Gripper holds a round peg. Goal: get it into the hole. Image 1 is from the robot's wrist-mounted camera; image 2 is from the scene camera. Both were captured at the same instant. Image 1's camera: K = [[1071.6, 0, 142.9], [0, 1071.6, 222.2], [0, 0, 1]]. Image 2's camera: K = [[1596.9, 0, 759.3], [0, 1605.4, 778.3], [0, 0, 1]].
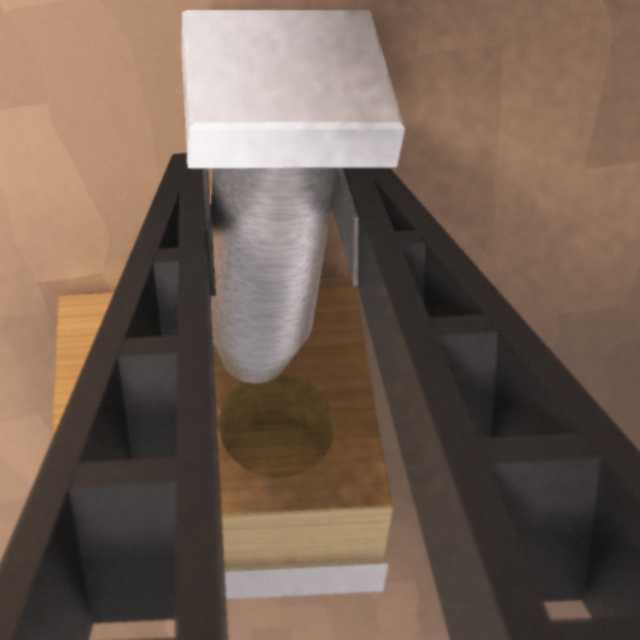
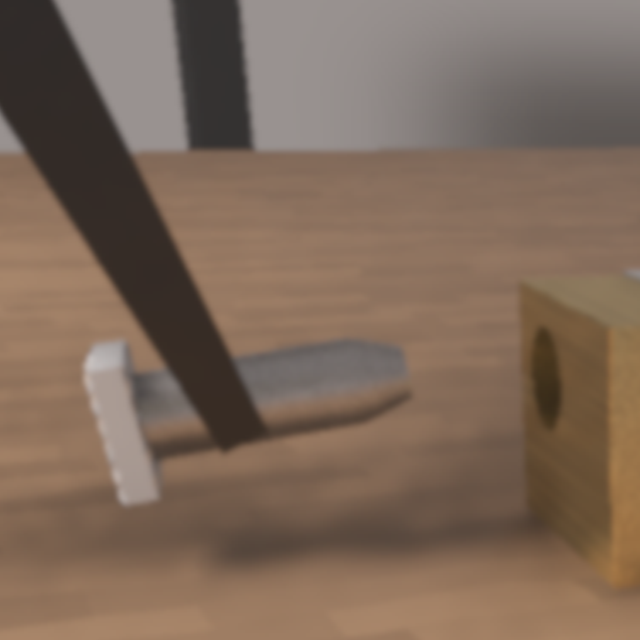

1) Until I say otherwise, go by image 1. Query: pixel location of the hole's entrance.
(276, 423)
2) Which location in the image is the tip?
(253, 358)
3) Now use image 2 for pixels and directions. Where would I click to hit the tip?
(406, 372)
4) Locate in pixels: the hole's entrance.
(545, 378)
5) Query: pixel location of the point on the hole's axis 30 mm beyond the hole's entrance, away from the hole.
(382, 387)
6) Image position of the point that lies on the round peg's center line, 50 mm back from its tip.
(110, 423)
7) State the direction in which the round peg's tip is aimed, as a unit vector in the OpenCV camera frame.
[0.95, -0.23, 0.23]
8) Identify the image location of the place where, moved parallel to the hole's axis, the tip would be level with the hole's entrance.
(550, 364)
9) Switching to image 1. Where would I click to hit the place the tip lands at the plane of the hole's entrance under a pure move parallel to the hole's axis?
(257, 442)
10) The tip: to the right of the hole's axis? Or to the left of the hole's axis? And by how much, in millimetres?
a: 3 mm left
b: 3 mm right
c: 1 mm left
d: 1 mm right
a
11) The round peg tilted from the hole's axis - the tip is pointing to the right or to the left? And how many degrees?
Left, 6°
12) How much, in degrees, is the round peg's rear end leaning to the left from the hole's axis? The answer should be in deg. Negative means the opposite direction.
-6
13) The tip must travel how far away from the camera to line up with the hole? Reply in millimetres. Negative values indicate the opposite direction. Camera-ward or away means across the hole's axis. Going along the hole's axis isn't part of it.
3
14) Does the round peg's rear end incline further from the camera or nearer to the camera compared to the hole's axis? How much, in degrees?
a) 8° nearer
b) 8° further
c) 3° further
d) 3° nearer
b
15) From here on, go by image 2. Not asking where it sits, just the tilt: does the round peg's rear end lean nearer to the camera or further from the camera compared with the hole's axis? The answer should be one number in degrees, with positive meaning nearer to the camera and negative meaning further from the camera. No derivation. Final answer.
-8
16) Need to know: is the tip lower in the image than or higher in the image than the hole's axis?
Higher
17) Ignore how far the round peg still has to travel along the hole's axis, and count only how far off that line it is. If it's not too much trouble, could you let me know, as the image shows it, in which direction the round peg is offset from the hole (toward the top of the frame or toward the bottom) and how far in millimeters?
Toward the top of the frame, 2 mm
